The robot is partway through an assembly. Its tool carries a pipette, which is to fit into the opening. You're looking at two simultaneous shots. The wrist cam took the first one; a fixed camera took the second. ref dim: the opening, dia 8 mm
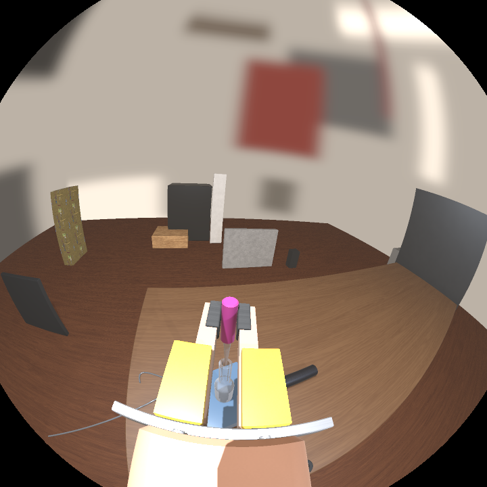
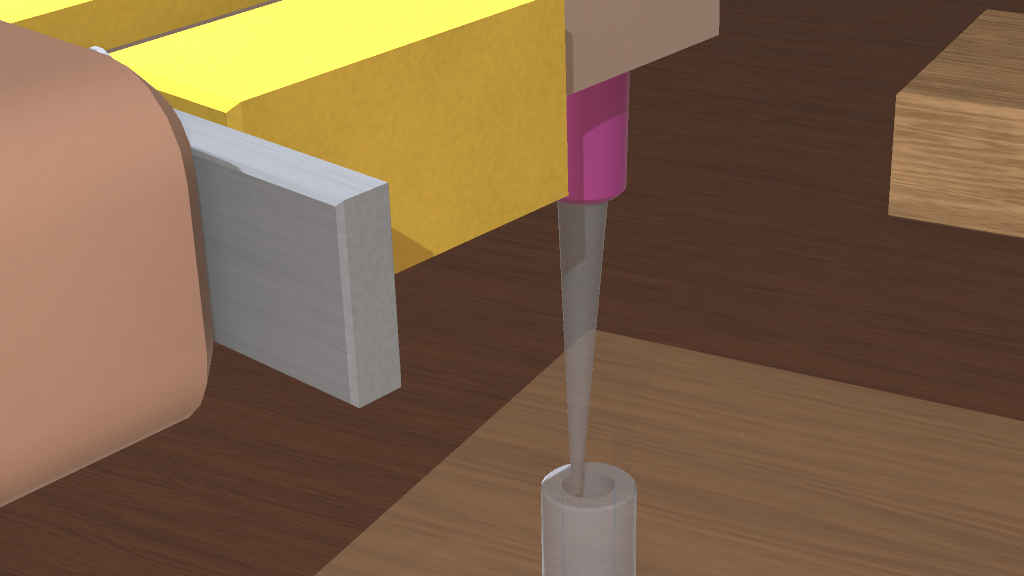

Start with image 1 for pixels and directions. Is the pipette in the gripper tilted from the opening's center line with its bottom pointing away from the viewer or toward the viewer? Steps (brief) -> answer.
If it were straight, the pipette would be seen about 28° from end-on
It's seen about 30° from end-on
Its back end leans 30 - 28 = 2° away from the viewer, so its bottom points toward the viewer
=> toward
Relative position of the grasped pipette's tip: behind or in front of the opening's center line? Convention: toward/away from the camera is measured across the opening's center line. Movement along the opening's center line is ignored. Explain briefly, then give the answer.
Image 1: bottom at (225, 365), opening at (225, 363)
Image 2: bottom at (576, 492), opening at (588, 484)
Let g be the gap along the axis, d the offset away from image 1's camera, and s the offset to the right in image 1
s ≈ 0.3 mm
In image 1 it looks -2.6 mm out along the axis: 0.47 g + 0.88 d = -2.6
In image 2 it looks -1.1 mm out along the axis: 0.86 g + 0.39 d - 0.34 s = -1.1
Solving: g = 0.2 mm, d = -3.1 mm
=> in front
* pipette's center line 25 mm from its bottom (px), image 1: (226, 353)
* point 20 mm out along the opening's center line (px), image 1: (226, 353)
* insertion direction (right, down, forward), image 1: [-0.11, 0.92, 0.38]
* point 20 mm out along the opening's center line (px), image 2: (588, 365)
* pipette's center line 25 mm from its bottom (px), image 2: (579, 338)
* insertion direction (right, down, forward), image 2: [0.02, 0.91, 0.42]
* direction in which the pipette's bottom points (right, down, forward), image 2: [-0.01, 0.92, 0.39]
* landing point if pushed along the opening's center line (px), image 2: (576, 493)
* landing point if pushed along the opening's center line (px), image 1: (225, 365)
